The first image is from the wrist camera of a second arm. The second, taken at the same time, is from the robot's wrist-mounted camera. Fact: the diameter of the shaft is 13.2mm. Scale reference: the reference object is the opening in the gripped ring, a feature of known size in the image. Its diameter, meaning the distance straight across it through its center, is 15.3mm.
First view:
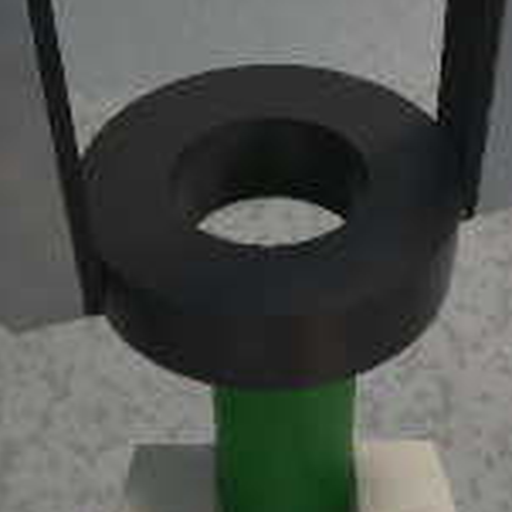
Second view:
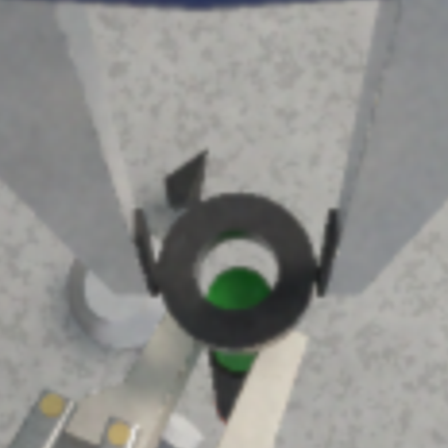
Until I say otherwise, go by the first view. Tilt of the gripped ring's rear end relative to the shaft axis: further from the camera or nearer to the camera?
Nearer
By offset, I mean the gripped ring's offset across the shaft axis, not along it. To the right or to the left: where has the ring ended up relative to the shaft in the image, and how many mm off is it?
To the left, 1 mm
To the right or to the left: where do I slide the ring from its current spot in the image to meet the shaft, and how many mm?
To the right, 1 mm
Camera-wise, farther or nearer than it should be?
Farther
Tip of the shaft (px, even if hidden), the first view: (282, 330)
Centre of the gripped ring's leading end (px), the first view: (271, 258)
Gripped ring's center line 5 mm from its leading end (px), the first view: (270, 208)
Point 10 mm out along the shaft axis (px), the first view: (281, 225)
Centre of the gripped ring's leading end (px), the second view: (239, 278)
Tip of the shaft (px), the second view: (239, 296)
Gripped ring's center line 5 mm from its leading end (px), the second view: (237, 272)
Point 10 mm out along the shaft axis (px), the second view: (239, 280)
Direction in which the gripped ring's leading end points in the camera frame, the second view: [0.06, 0.18, 0.98]
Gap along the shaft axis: 0.006 m
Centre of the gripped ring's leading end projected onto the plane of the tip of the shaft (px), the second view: (239, 288)
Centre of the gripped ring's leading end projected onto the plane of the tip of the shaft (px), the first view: (273, 319)
